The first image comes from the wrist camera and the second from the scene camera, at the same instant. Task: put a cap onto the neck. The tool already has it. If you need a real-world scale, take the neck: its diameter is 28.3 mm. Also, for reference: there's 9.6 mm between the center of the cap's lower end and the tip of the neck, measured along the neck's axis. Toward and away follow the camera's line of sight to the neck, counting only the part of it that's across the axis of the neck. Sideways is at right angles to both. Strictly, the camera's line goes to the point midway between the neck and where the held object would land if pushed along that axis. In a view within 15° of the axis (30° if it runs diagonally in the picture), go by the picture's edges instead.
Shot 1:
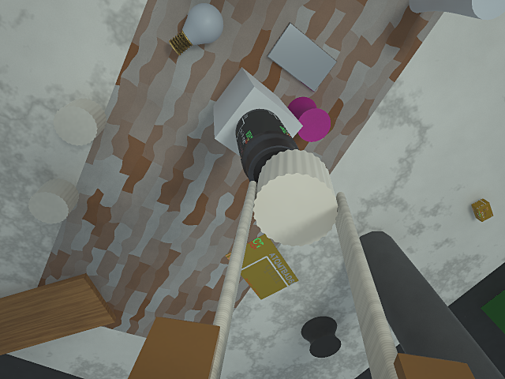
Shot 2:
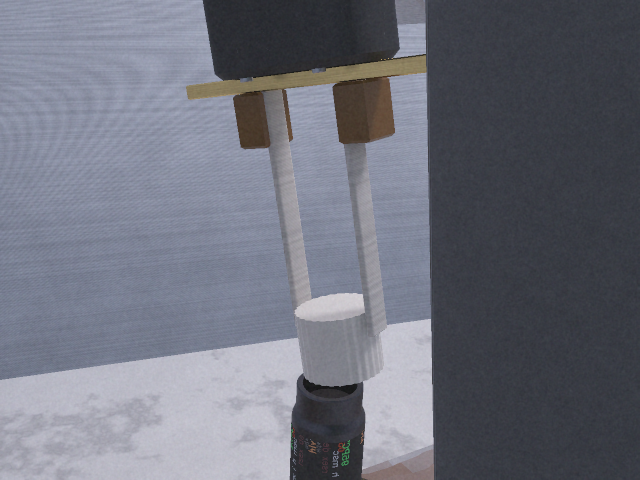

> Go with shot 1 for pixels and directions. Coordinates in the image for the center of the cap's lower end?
(293, 182)

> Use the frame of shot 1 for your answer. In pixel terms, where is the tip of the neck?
(276, 173)

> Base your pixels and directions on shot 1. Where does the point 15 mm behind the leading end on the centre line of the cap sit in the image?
(294, 197)

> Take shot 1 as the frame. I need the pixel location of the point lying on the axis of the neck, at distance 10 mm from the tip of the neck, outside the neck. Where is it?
(280, 182)

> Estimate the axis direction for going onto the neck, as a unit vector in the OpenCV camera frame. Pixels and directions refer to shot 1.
[-0.12, -0.45, 0.89]

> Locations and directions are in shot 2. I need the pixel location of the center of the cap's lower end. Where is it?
(343, 368)

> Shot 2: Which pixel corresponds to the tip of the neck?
(330, 382)

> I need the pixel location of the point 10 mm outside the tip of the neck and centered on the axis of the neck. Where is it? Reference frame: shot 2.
(331, 362)

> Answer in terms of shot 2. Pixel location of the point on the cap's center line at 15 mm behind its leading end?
(339, 334)

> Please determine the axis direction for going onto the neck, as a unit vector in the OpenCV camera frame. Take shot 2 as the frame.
[-0.04, 0.93, 0.36]

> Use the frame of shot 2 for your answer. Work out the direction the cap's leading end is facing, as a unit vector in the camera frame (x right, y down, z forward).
[0.13, 0.96, 0.23]

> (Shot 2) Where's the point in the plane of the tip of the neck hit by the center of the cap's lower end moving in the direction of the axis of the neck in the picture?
(342, 388)

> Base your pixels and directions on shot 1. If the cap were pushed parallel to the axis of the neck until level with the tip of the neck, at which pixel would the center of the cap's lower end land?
(289, 174)

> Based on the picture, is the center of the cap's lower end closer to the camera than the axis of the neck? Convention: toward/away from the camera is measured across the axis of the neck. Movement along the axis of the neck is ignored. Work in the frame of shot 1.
no

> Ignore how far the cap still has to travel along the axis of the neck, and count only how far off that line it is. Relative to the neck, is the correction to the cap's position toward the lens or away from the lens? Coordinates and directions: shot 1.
Toward the lens

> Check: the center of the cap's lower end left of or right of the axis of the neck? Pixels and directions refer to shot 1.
right

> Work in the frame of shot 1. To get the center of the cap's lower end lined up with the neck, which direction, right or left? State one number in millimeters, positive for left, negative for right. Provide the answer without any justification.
5

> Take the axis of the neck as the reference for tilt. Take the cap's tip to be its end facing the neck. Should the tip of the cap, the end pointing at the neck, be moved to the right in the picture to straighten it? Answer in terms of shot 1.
No

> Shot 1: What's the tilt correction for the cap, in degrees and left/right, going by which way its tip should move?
10.6° left

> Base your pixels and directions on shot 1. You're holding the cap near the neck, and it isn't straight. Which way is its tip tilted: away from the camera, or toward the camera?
away
